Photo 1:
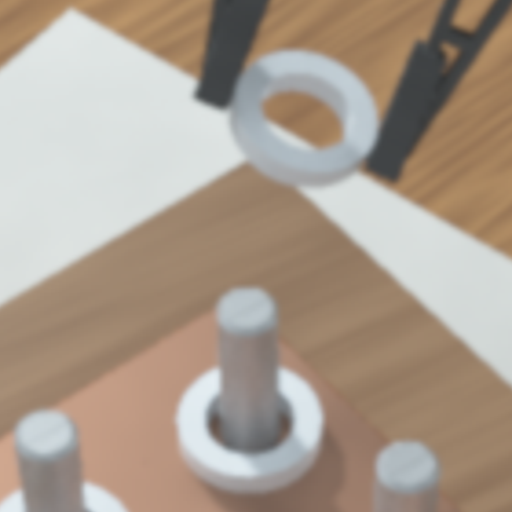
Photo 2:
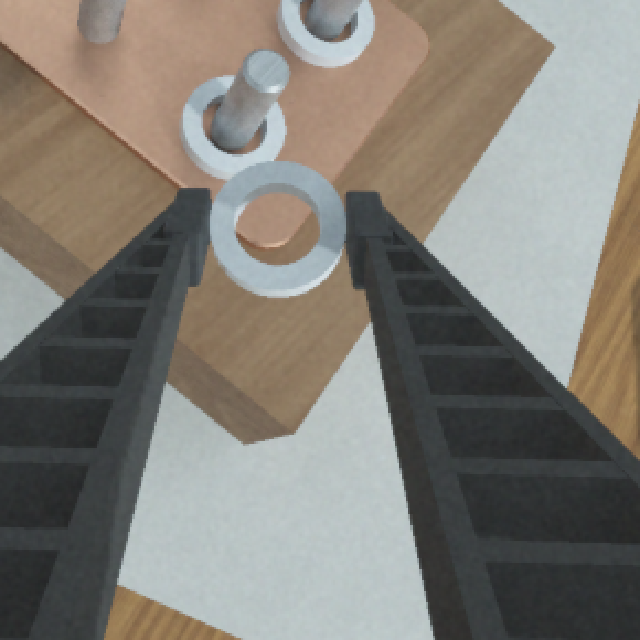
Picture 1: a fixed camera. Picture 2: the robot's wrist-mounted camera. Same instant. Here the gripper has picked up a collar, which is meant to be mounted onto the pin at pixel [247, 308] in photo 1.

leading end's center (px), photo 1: x=299, y=128
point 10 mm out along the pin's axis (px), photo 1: x=246, y=271
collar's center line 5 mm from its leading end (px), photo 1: x=306, y=112
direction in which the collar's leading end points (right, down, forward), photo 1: [-0.29, 0.45, 0.85]
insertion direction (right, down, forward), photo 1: [-0.05, 0.56, 0.83]
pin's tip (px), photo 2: x=267, y=68
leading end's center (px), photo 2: x=277, y=232
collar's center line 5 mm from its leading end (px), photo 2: x=277, y=224
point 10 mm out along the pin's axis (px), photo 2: x=279, y=48
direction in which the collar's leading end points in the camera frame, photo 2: [0.01, 0.39, 0.92]
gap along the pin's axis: 5.7 mm
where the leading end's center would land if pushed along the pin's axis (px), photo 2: x=270, y=239
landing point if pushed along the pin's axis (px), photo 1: x=299, y=149
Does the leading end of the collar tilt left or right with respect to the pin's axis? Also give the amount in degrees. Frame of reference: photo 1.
left, 13.9°
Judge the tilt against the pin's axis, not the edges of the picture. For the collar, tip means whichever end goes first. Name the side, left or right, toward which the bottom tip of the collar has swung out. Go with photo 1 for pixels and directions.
left
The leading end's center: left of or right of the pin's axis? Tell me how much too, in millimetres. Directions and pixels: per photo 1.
right, 9.8 mm
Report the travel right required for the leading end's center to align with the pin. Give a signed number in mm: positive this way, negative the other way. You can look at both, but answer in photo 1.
-9.8
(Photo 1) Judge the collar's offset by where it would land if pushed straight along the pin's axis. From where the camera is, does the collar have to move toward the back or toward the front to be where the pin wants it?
front
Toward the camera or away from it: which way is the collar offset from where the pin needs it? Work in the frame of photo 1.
Away
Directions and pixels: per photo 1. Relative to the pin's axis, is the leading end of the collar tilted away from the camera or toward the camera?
away
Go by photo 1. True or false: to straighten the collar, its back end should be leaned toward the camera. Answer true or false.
false
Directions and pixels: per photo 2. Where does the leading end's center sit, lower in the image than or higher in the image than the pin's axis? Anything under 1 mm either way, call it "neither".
lower
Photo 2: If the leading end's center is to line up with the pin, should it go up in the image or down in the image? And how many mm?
up, 40.1 mm
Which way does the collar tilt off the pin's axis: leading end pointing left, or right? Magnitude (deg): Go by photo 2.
right, 15.1°
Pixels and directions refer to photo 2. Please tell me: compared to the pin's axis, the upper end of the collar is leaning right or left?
left
